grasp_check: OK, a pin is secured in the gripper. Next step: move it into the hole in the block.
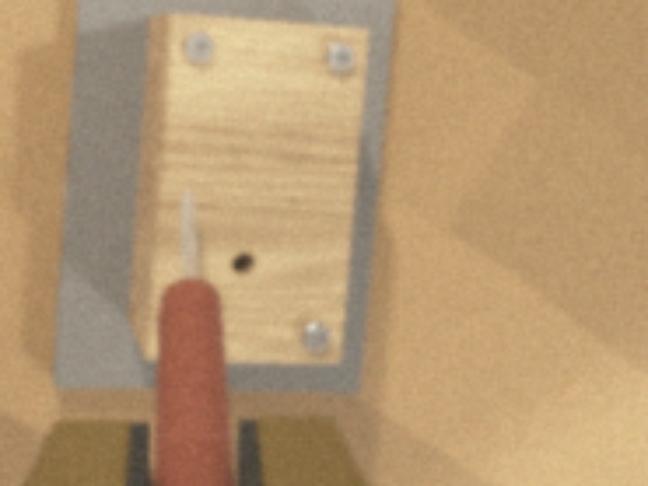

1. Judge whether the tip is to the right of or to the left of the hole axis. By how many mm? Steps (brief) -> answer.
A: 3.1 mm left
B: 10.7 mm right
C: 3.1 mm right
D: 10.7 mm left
Tip at (188, 190), hole at (243, 264)
Gap along the axis ≈ 2.3 mm
Pushed straight in, it lands at (186, 188)
Its miss has a component of 57.5 px left
Scale that way ≈ 5.35 px/mm
Offset = 57.5 / 5.35 = 10.7 mm
Final answer: D
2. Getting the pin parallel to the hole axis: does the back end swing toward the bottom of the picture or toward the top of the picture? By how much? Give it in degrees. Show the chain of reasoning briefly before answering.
Tip at (188, 190)
50 mm back along its center line: (191, 335)
If it were straight, that would be at (244, 238)
The difference has a component of 99.2 px toward the bottom of the picture
At about 7.02 px/mm, that's 99.2 / 7.02 = 14.1 mm
Its back end leans asin(14.1 / 50) = 16° that way, so its tip points toward the top of the picture
Final answer: 16° up
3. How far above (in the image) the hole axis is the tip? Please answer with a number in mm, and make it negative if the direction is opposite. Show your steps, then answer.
Tip at (188, 190), hole at (243, 264)
Gap along the axis ≈ 2.3 mm
Pushed straight in, it lands at (186, 188)
Its miss has a component of 78.1 px toward the top of the picture
Scale that way ≈ 5.37 px/mm
Offset = 78.1 / 5.37 = 14.5 mm
Final answer: 14.5
